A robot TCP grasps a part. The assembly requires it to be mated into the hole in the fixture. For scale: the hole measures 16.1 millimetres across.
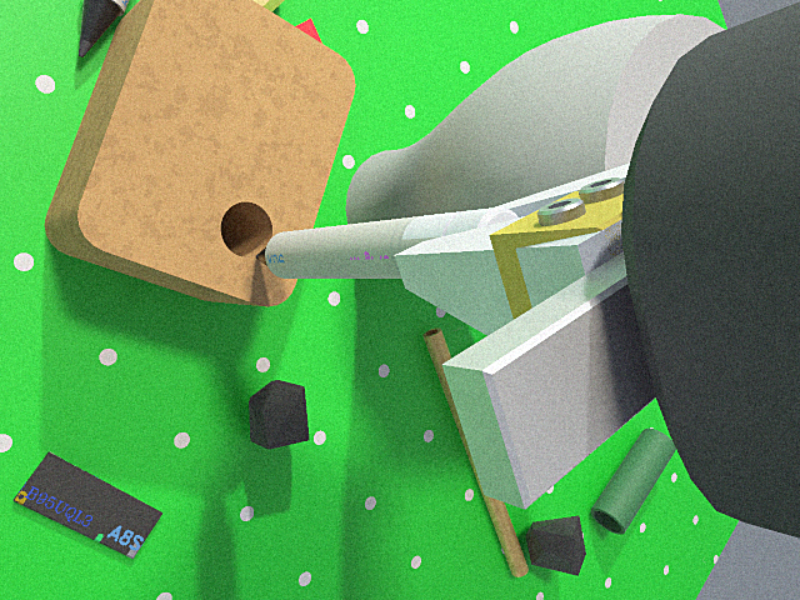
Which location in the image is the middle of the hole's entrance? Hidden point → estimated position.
(247, 229)
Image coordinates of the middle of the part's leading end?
(257, 257)
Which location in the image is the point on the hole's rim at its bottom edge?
(249, 257)
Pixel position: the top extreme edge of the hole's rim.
(244, 201)
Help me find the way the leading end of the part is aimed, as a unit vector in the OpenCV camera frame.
[-0.60, -0.02, 0.80]
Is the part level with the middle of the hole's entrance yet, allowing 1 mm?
yes
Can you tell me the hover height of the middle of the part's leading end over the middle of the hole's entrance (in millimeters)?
0 mm
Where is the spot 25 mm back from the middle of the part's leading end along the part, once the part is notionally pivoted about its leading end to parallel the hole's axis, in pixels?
(298, 255)
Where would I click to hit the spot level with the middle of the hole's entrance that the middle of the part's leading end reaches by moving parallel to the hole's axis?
(257, 257)
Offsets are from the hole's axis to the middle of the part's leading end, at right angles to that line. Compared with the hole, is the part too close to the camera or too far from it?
Too far
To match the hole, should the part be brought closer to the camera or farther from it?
Closer
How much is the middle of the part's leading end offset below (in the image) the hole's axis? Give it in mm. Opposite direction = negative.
8
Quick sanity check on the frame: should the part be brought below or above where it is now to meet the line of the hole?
Above
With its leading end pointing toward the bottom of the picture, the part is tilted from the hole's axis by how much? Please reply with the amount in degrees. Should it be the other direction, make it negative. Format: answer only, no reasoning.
0
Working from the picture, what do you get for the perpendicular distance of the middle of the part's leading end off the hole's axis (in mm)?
8 mm
